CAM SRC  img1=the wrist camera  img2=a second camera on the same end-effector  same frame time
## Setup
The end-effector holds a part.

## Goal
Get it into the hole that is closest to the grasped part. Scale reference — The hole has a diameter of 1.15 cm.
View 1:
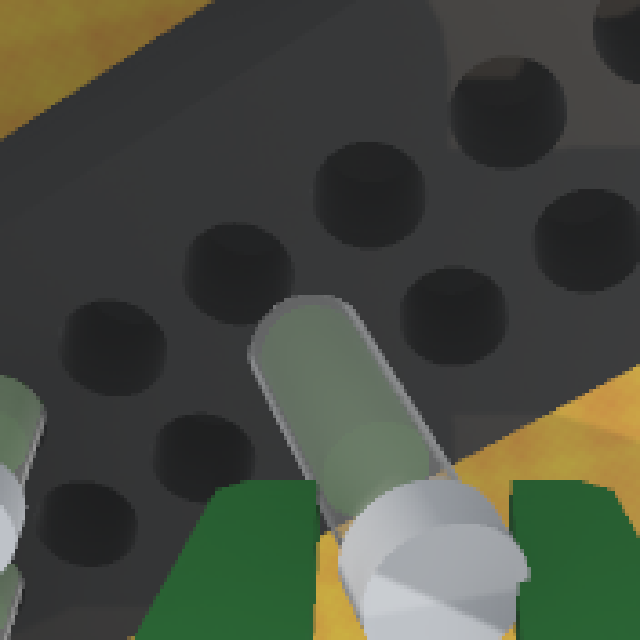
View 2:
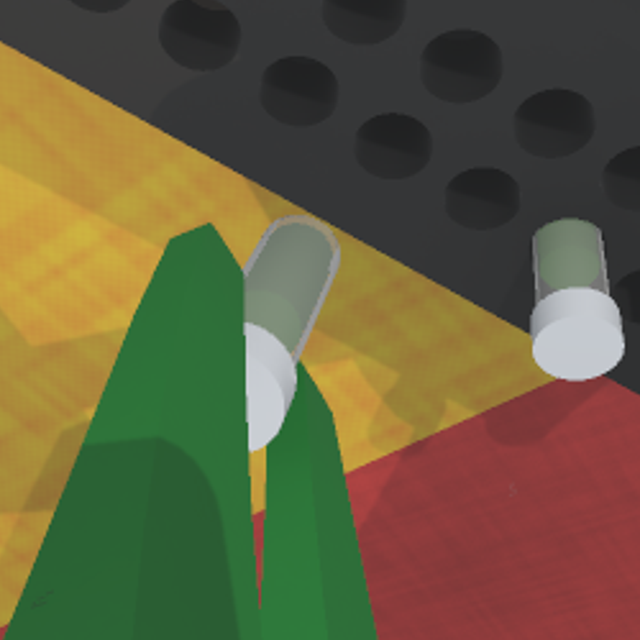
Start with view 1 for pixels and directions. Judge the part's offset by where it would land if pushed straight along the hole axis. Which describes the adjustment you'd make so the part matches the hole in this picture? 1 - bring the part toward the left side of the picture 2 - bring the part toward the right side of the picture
2
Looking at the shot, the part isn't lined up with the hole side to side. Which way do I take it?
Right
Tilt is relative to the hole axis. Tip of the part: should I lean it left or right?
Right.
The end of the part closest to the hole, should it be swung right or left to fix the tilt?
It should be swung right.
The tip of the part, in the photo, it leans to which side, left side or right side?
left
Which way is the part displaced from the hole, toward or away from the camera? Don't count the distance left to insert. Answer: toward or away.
away
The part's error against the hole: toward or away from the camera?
Away
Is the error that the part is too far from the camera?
Yes
